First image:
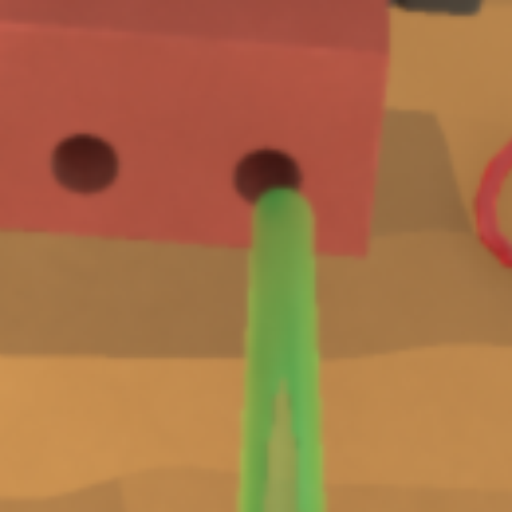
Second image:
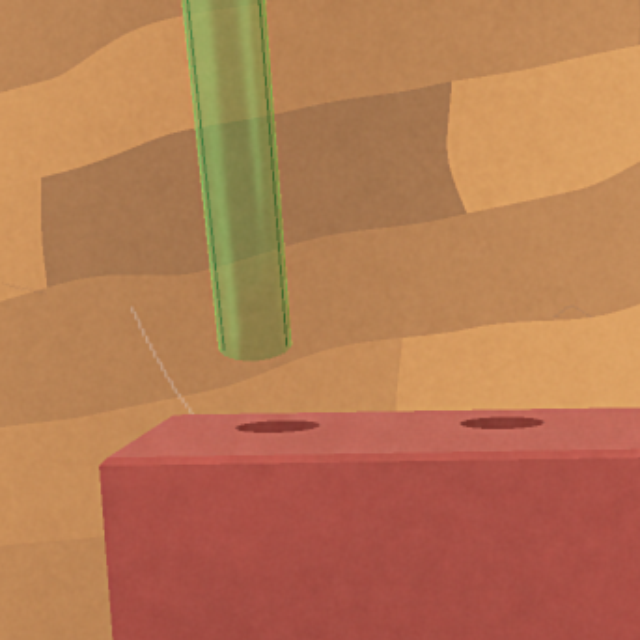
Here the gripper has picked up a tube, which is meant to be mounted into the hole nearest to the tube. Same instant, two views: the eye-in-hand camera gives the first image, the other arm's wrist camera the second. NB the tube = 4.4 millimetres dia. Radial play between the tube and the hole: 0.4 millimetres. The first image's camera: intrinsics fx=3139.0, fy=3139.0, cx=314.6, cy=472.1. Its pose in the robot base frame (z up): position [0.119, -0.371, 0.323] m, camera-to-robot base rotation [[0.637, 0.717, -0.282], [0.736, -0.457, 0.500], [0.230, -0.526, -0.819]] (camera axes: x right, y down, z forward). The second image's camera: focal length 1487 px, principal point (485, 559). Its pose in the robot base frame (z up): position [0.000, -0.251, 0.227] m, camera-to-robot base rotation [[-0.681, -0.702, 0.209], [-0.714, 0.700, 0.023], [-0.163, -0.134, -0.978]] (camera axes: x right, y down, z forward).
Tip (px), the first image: (282, 217)
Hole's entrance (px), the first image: (267, 178)
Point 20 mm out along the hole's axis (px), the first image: (263, 323)
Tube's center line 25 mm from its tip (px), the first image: (282, 293)
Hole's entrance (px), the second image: (278, 426)
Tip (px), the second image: (255, 345)
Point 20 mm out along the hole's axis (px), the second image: (260, 85)
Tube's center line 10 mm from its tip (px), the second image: (240, 184)
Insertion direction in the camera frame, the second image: [0.02, 0.97, 0.23]
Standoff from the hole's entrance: 4.9 mm
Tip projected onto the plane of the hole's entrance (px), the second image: (259, 425)
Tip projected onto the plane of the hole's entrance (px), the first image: (283, 184)
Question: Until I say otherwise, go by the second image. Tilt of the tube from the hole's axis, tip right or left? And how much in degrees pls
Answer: 2° right
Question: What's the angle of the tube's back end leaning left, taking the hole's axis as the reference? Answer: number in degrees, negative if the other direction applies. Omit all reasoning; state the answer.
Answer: 2
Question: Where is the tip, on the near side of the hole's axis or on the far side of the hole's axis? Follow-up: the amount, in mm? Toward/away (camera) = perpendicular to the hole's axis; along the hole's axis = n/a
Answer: 0.5 mm to the far side
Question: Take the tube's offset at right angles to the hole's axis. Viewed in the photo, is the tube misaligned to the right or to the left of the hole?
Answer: Left
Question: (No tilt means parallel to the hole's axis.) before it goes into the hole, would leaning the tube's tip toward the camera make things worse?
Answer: no
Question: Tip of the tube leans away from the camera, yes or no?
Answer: Yes
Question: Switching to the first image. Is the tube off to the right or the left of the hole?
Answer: It's off to the right.
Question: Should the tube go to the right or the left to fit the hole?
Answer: It should go to the left.
